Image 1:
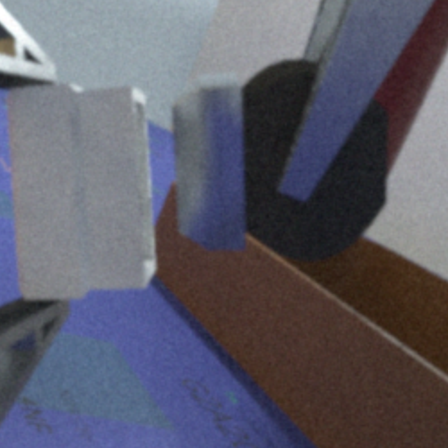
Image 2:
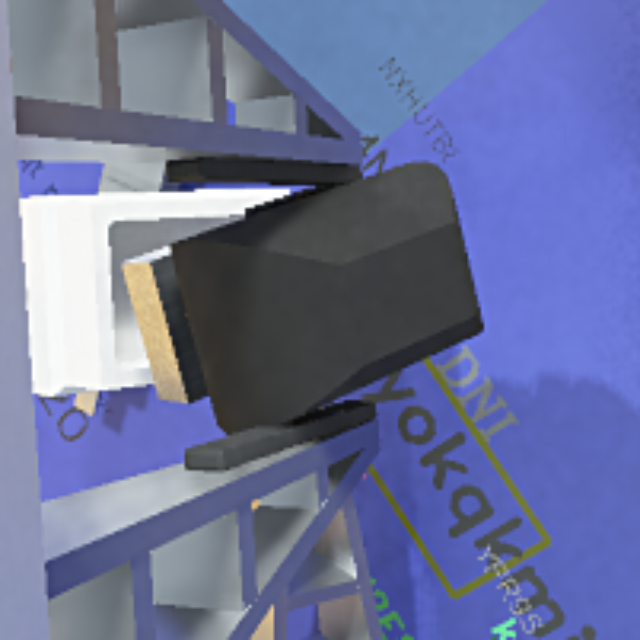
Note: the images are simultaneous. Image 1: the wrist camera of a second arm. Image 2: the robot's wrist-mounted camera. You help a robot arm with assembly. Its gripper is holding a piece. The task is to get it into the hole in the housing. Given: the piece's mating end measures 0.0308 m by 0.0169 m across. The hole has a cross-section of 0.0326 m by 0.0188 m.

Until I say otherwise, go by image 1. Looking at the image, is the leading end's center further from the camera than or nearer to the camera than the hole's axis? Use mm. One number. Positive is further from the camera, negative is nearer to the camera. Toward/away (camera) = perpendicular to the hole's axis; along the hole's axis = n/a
-0.6

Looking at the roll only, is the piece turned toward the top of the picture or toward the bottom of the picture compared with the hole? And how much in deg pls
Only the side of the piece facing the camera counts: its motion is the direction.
down, 13°

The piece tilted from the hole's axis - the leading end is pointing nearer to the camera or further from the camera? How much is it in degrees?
nearer, 1°

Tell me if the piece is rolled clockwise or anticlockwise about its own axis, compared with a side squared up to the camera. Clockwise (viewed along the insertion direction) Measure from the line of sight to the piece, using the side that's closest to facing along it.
anticlockwise

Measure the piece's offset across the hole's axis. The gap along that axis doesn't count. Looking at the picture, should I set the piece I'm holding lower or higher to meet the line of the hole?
lower

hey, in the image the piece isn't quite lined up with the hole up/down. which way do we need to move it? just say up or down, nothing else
down

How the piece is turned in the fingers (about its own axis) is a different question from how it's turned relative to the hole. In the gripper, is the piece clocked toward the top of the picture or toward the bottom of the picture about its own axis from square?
down
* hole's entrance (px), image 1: (144, 184)
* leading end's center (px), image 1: (176, 161)
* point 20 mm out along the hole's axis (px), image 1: (251, 178)
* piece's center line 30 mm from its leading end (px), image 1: (344, 153)
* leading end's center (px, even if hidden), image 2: (221, 293)
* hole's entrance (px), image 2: (221, 286)
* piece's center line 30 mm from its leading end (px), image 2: (373, 291)
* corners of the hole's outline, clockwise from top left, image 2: (107, 220), (317, 211), (324, 346), (116, 370)
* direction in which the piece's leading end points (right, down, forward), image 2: [-0.56, 0.01, 0.83]
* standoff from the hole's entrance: 6.3 mm
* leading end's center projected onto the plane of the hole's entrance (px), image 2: (195, 292)
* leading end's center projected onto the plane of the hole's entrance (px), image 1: (143, 163)

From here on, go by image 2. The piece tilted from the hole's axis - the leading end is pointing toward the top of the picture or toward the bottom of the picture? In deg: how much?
down, 1°
